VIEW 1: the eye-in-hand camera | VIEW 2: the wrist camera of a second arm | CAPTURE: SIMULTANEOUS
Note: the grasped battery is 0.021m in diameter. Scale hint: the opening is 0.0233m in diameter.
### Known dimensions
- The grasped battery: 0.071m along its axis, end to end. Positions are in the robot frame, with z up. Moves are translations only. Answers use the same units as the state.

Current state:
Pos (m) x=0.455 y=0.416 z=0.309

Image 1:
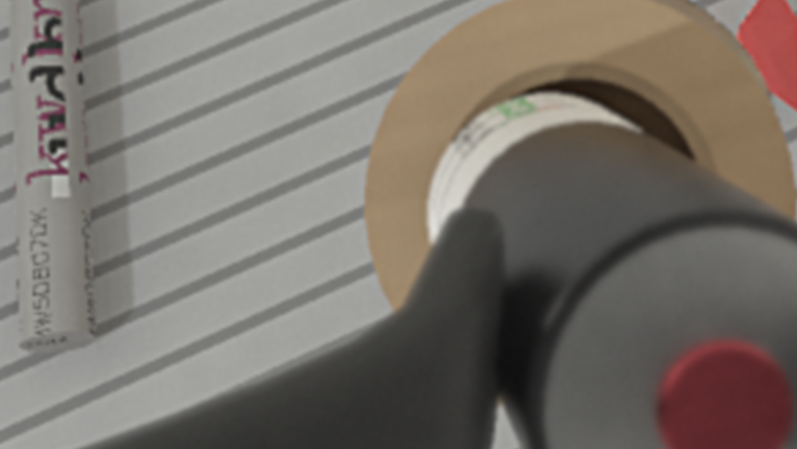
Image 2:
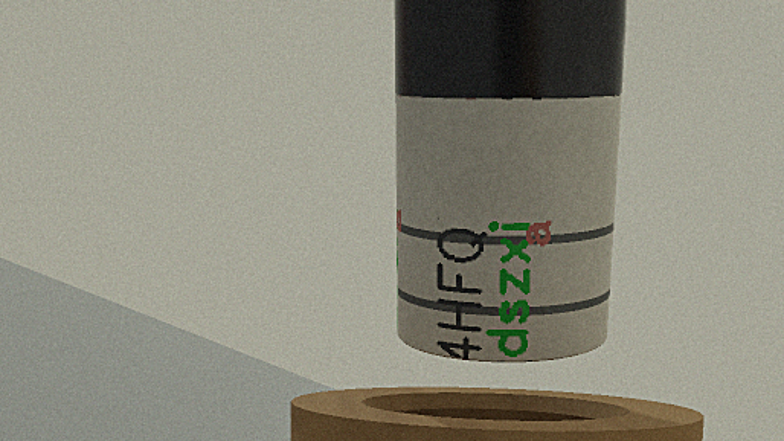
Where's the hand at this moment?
x=0.455 y=0.416 z=0.309
